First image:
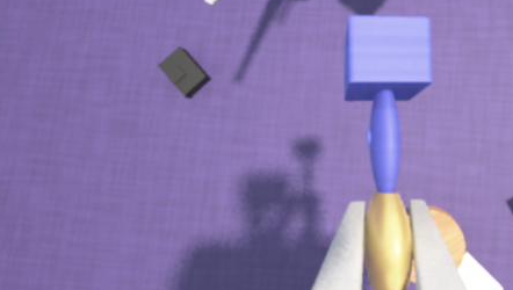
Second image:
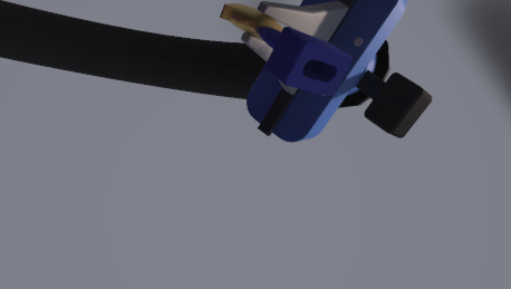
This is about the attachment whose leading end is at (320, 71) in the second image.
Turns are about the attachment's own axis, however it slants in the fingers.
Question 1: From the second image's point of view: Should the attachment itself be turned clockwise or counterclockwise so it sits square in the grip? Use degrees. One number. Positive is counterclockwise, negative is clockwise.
-7.1
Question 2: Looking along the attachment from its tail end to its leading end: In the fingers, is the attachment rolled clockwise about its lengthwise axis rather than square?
yes
